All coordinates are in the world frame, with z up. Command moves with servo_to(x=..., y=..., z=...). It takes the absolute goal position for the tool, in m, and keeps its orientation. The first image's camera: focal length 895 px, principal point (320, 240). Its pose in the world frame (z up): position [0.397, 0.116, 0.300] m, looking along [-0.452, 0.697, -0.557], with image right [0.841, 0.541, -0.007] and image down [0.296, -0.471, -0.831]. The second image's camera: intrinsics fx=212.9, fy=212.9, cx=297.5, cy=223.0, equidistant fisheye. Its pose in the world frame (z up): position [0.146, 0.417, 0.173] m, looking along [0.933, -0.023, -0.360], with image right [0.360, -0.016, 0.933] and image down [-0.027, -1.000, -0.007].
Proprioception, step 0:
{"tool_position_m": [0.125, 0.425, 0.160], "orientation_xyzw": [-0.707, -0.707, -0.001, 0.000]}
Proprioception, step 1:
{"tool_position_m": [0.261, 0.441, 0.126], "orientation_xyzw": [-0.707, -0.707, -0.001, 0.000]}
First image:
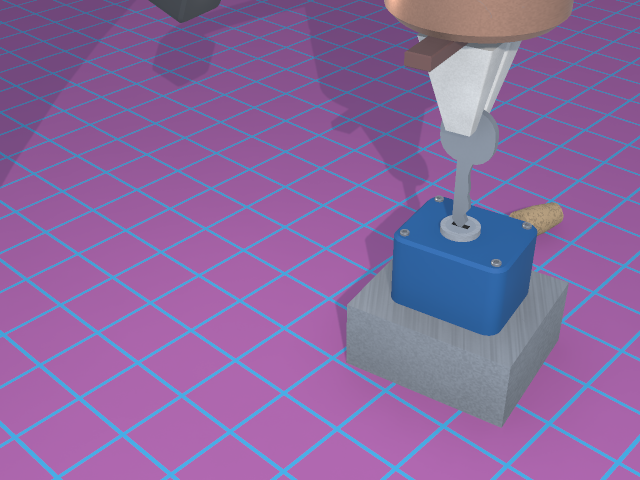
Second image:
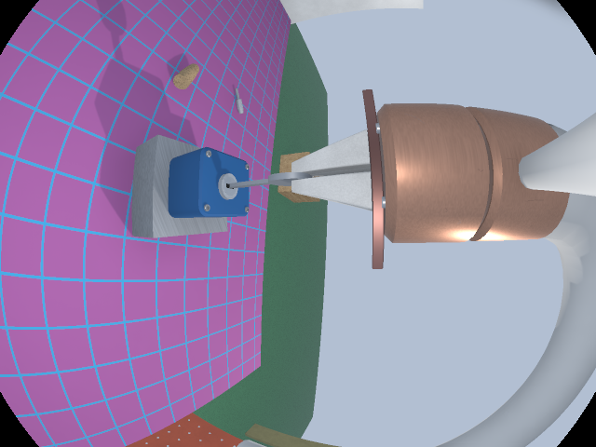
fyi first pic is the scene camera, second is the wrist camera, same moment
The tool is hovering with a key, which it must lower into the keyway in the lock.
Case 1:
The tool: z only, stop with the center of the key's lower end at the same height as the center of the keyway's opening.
servo_to(x=0.261, y=0.441, z=0.126)
